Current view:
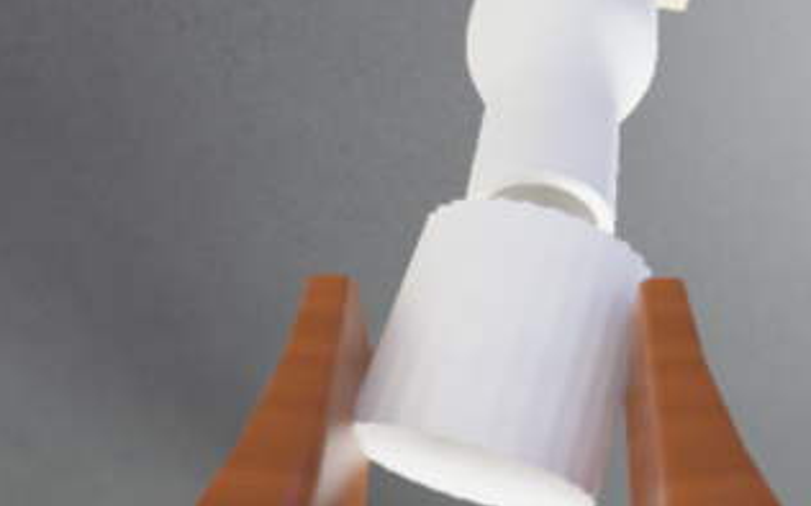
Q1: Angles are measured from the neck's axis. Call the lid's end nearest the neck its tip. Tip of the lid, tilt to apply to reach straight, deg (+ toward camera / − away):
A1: -16°

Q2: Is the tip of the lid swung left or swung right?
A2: It's swung right.

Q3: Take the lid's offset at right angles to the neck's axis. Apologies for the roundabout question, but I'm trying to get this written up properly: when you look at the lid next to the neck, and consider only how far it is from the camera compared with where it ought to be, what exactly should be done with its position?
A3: Move it farther from the camera

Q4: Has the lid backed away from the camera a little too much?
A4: No

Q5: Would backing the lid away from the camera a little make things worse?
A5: No
